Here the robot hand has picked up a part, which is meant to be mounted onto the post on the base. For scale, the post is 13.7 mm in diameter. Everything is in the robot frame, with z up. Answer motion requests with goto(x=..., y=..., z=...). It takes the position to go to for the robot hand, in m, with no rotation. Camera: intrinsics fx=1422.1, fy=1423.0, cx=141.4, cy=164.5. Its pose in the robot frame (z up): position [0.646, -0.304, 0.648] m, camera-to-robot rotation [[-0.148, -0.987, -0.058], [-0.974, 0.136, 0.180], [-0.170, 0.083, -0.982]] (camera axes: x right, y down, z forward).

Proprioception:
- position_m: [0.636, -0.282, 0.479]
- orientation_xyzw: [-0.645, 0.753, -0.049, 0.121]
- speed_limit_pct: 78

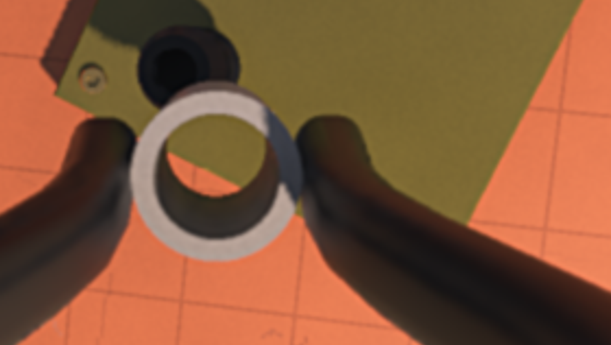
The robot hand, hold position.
goto(x=0.636, y=-0.282, z=0.479)
